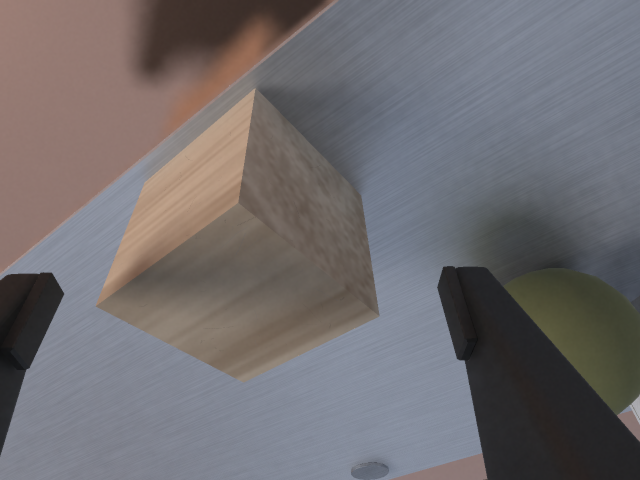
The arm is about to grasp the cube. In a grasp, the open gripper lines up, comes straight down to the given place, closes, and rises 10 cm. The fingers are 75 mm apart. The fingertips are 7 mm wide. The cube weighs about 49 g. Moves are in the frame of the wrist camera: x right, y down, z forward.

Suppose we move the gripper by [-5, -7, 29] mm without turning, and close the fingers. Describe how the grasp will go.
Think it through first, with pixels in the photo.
Open fingertips: [101, 244] and [390, 240]
Their height above the table: 19 mm
Way in: clear.
The fingers overlap it by 24 mm from their tips.
Width at the pads: 59 mm
Once gripped, the pads press on it head-on.
Weight: about 49 g
Center of mass: [249, 242], 3 mm horizontally from the middle of where it's gripped
The pads can hold that.
Answer: It's held firmly, and lifts cleanly.

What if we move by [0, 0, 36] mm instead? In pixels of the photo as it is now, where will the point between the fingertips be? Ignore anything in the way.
[270, 268]

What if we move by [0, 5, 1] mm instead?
[252, 302]

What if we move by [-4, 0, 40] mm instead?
[257, 267]

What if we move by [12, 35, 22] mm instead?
[313, 413]
